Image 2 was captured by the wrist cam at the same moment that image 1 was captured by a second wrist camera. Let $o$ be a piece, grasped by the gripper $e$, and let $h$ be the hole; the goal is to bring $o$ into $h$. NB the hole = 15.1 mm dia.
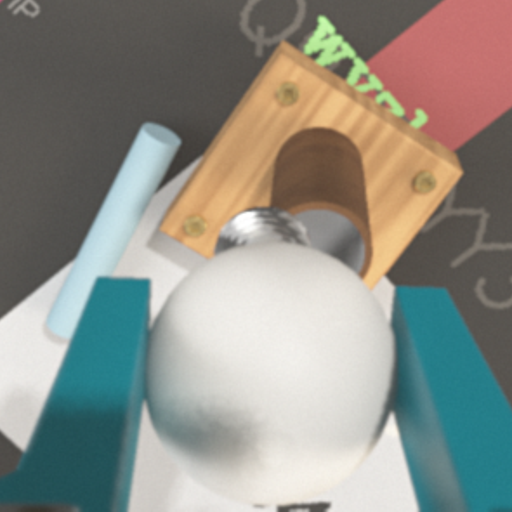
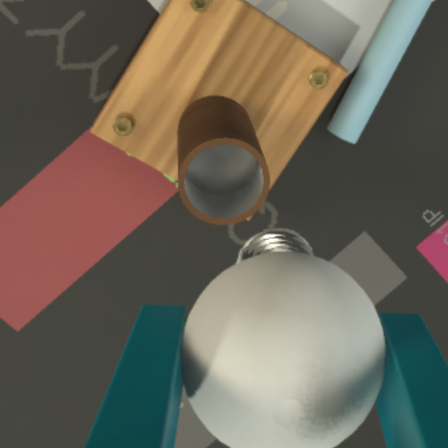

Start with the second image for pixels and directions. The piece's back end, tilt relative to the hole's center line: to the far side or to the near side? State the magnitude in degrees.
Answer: near side, 1 deg
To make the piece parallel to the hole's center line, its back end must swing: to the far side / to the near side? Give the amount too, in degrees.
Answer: far side, 1 deg
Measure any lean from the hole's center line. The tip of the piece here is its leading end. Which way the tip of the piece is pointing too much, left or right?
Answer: It points too much to the right.
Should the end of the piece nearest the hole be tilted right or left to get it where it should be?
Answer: left
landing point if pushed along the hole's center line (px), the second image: [265, 224]
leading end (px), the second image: [276, 262]
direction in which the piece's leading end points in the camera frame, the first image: [-0.10, -0.30, 0.95]
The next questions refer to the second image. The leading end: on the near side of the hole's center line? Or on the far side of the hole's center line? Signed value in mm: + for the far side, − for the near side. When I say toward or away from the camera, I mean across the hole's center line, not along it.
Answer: 11
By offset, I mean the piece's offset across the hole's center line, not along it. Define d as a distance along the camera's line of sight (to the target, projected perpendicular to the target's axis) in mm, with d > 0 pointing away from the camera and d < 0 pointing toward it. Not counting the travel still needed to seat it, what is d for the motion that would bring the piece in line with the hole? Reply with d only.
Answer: -11
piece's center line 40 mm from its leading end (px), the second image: [286, 389]
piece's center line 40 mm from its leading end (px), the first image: [274, 417]
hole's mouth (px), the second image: [224, 182]
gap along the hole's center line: 18 mm
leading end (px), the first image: [262, 248]
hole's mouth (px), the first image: [318, 252]
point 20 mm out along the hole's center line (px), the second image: [231, 219]
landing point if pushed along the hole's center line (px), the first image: [269, 199]
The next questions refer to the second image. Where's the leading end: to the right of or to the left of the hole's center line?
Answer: right
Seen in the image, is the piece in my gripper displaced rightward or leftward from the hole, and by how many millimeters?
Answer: Rightward, 6 mm
